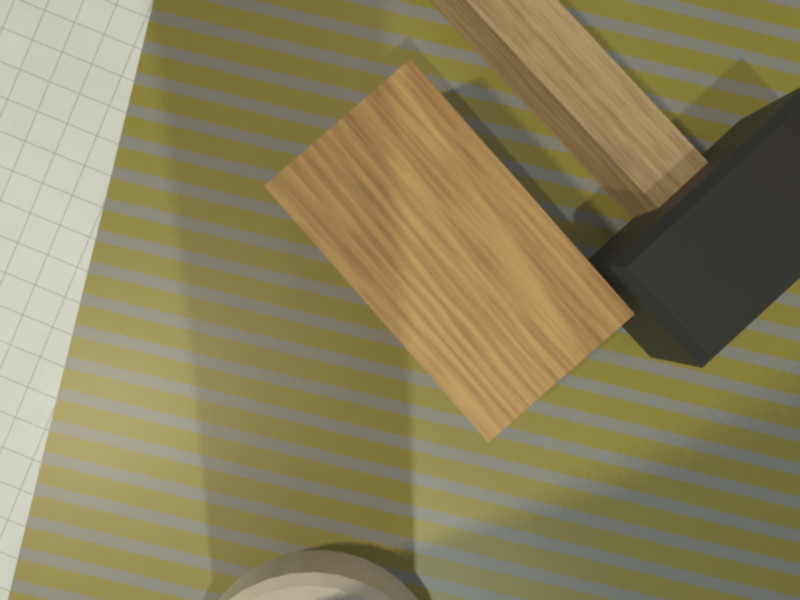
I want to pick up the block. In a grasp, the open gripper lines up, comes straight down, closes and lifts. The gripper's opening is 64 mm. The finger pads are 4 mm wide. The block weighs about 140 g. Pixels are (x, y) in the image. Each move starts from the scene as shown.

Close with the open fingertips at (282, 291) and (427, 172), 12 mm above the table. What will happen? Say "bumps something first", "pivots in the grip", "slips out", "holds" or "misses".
bumps something first

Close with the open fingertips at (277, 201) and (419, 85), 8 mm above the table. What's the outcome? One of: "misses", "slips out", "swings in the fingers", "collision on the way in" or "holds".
holds

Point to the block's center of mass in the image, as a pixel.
(443, 256)

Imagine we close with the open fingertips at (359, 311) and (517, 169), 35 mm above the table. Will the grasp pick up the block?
Yes.
